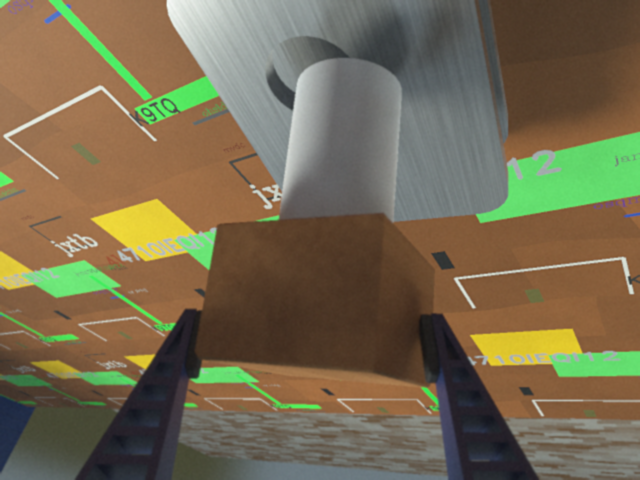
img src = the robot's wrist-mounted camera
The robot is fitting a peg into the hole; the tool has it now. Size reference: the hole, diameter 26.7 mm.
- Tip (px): (348, 91)
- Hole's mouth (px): (311, 80)
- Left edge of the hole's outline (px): (265, 64)
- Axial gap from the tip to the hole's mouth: 10.7 mm
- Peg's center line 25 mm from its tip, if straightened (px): (329, 162)
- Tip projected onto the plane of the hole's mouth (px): (355, 66)

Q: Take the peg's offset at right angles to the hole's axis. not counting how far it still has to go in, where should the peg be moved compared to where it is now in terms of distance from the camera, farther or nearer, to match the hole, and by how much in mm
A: farther, 8.8 mm

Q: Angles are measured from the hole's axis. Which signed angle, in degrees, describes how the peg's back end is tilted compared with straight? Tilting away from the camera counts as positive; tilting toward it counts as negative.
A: +16°

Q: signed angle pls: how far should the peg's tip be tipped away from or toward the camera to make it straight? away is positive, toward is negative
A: +16°
